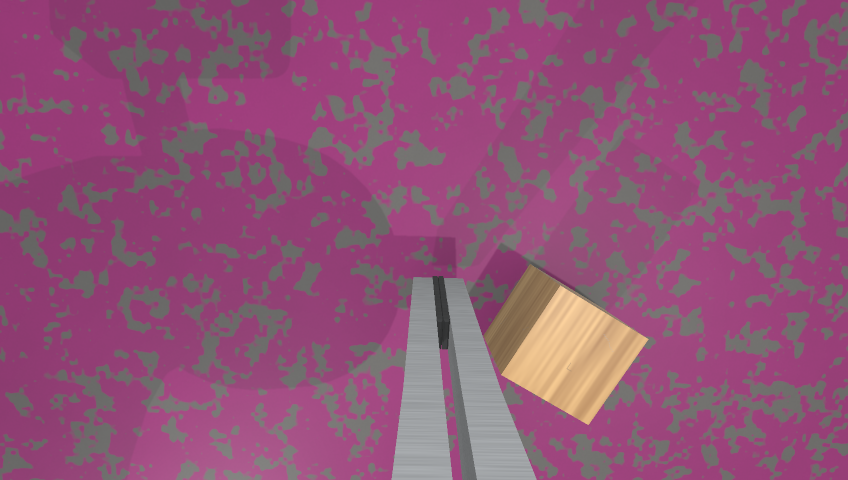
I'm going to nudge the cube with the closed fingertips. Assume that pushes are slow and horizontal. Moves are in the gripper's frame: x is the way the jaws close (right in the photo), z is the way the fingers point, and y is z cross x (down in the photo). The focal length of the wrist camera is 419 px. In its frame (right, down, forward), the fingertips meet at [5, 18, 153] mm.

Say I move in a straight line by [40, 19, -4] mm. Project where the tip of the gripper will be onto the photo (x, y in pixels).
[542, 341]

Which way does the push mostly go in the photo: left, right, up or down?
right

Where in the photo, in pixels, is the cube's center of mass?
[556, 337]

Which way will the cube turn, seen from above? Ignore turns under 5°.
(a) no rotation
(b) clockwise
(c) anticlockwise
c
